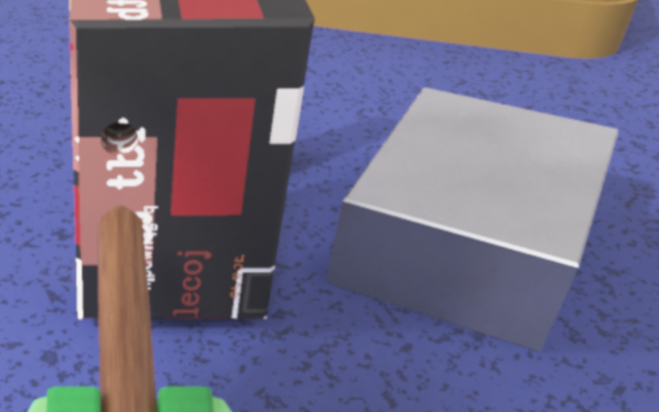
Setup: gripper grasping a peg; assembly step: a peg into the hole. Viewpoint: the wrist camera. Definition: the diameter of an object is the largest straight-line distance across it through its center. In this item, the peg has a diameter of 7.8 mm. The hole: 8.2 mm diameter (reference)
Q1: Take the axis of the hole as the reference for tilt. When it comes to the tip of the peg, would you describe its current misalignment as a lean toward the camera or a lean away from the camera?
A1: Toward
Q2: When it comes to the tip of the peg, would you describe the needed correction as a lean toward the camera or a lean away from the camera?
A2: Away
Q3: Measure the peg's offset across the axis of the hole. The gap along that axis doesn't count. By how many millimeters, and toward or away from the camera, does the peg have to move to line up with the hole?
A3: 9 mm away from the camera.
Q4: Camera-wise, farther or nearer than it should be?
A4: Nearer
